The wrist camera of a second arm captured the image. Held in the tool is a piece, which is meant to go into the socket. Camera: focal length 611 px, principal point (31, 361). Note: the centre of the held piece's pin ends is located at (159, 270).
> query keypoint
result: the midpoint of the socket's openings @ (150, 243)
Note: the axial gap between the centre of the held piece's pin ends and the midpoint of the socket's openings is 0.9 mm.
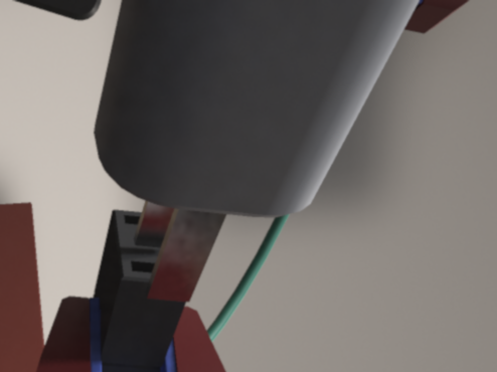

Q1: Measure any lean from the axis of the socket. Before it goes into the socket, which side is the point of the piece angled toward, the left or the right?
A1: It's angled toward the left.

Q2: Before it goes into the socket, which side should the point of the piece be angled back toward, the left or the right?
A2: It should be angled back toward the right.
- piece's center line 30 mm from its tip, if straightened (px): (223, 66)

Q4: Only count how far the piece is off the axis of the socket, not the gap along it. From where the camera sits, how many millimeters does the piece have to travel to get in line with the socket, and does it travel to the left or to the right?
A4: 3 mm, to the left

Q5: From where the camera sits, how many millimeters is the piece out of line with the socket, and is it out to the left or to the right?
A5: 3 mm, to the right
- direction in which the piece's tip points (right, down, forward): [-0.13, 0.68, 0.72]

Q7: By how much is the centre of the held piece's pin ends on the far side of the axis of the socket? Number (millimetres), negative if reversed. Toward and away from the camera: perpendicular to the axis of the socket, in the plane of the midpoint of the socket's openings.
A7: -8

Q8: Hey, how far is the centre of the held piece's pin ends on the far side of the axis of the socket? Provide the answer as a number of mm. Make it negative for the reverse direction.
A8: -8
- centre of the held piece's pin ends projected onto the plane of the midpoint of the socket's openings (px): (157, 275)

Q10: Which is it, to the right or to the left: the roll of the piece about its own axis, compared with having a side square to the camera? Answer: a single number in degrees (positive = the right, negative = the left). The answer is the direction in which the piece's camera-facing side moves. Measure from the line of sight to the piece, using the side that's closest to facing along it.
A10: 21
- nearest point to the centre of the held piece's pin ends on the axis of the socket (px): (151, 239)
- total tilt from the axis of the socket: 2 deg
